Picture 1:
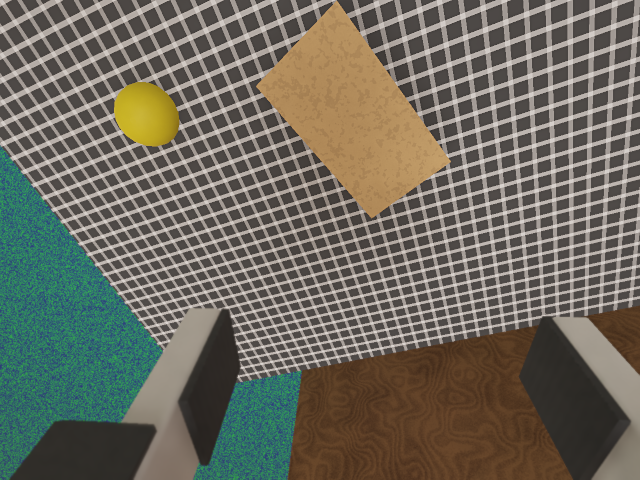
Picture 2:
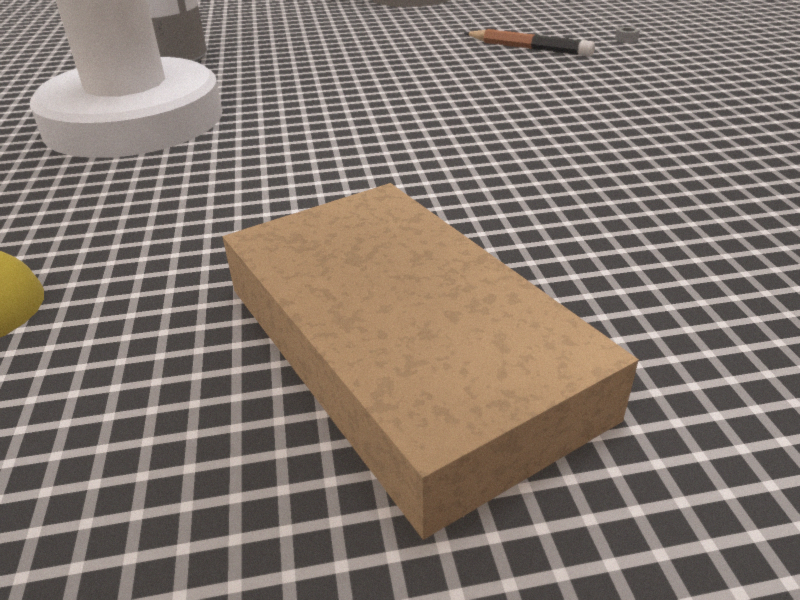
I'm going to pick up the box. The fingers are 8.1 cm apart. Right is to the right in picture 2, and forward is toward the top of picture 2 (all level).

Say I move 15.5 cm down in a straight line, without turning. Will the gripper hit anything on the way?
Yes.
